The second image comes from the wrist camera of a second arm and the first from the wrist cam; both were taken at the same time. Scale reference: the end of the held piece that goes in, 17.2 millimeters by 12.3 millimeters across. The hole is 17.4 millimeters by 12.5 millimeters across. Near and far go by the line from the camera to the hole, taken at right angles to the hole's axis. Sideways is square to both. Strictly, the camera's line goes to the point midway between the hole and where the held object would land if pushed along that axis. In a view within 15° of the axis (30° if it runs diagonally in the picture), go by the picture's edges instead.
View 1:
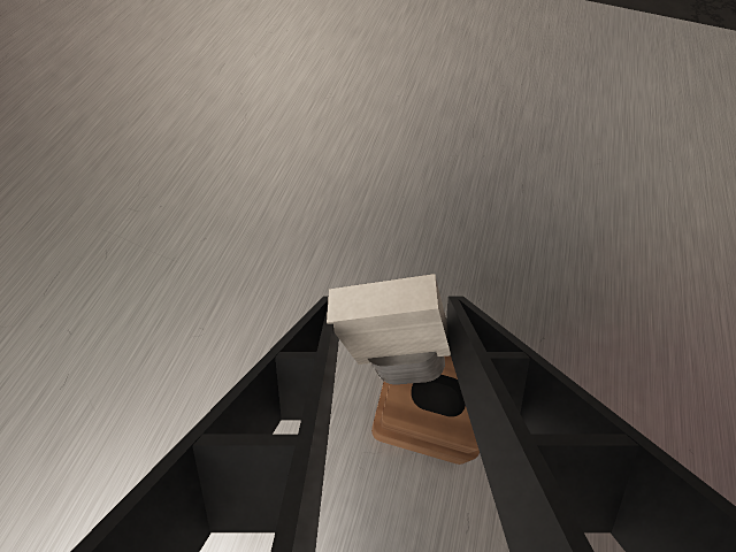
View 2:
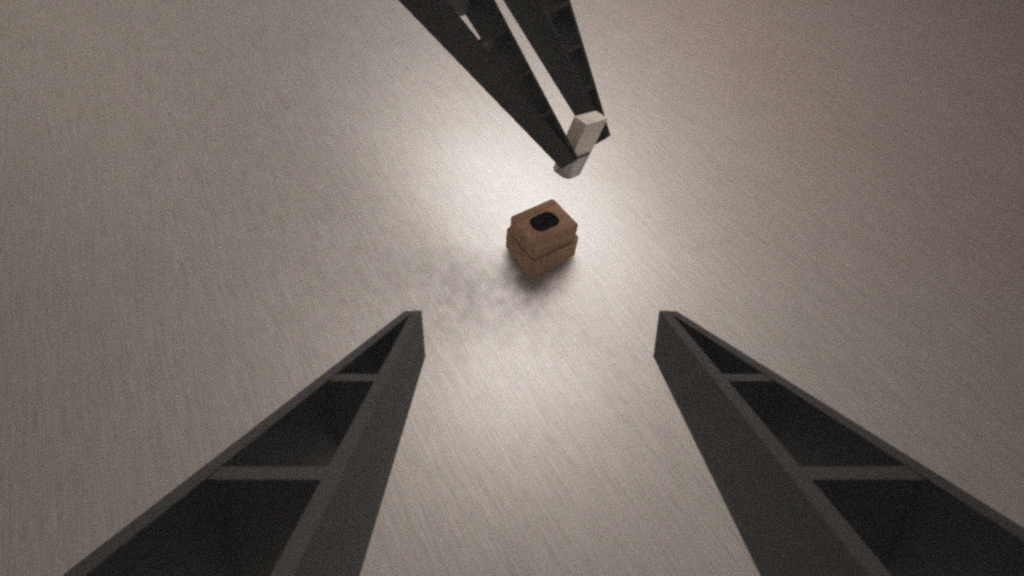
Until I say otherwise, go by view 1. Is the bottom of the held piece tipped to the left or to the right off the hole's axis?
right
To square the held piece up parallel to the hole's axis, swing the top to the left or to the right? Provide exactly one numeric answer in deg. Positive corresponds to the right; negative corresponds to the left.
17.8
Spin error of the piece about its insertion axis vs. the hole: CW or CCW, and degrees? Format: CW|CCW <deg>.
CCW 15.2
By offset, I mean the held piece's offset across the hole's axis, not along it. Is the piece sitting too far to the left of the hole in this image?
Yes
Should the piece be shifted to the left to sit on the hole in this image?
No
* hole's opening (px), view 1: [439, 393]
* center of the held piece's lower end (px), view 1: [410, 361]
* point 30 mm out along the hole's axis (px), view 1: [461, 364]
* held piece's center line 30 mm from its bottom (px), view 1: [382, 302]
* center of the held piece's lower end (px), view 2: [566, 171]
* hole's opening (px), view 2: [544, 221]
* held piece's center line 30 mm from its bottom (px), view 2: [590, 120]
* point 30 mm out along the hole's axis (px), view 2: [550, 181]
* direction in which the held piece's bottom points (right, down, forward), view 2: [-0.32, 0.68, 0.66]
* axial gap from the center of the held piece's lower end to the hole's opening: 30 mm
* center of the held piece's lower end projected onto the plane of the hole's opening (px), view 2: [559, 210]
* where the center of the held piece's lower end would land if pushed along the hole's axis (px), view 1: [398, 390]
